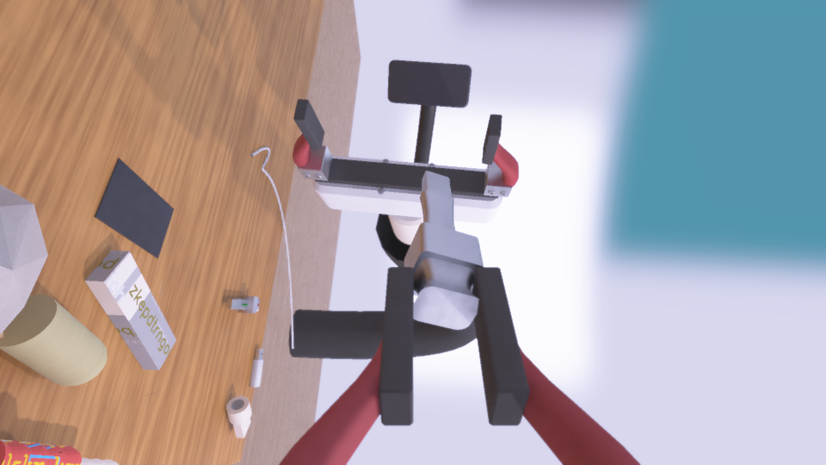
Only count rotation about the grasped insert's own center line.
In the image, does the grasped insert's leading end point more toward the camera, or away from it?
Away
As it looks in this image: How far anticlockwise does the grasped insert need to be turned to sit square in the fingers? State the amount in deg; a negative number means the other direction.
19
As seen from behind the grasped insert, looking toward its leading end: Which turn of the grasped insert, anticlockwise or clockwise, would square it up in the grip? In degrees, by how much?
Anticlockwise, 19 degrees
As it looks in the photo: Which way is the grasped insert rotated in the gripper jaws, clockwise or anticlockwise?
Clockwise
